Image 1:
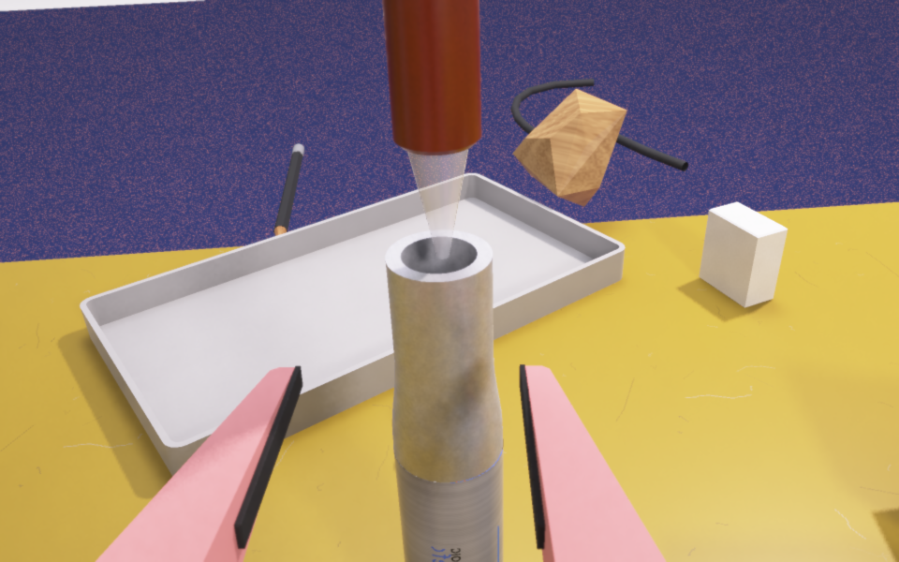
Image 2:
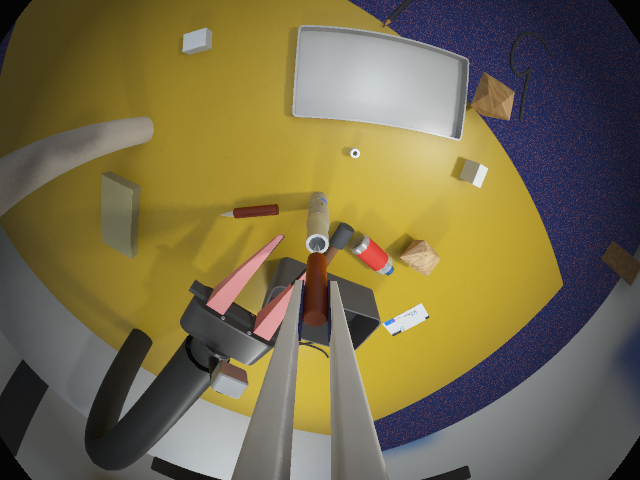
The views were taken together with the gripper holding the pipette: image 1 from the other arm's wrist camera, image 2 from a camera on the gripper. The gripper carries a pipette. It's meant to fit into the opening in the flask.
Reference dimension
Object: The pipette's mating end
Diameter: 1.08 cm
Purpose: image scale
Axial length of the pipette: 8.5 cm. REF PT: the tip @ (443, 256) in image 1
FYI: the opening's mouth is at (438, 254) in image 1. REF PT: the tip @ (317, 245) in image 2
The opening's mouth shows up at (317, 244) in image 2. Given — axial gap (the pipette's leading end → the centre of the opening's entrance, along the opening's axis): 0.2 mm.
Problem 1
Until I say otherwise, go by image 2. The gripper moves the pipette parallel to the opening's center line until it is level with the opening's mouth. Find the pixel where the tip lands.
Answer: (317, 245)

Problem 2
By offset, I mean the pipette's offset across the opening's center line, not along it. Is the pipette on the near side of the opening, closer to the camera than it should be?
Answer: No

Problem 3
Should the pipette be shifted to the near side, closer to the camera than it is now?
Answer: Yes

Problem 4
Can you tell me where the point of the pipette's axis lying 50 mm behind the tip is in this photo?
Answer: (316, 281)

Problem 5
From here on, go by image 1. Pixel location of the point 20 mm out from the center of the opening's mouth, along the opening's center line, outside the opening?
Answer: (433, 151)

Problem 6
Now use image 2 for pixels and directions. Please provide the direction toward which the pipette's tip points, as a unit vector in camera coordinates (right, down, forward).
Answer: [0.01, -0.47, 0.88]

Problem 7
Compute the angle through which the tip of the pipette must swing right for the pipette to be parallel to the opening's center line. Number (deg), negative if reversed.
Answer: 0

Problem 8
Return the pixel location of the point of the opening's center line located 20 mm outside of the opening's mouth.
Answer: (316, 256)

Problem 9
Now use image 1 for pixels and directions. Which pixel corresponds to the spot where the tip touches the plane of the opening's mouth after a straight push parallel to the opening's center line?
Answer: (443, 257)

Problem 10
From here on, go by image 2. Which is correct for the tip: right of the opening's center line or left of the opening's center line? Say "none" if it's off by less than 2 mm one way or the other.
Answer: none

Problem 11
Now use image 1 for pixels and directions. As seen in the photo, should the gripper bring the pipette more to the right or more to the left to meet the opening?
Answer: It should bring it more to the left.

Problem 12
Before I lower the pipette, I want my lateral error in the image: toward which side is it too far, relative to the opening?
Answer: The right.

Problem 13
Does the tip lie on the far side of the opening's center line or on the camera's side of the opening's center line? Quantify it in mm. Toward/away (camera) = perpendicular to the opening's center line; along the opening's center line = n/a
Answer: Camera's side, 1.1 mm

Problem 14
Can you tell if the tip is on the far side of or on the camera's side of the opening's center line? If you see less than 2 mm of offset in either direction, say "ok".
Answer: ok
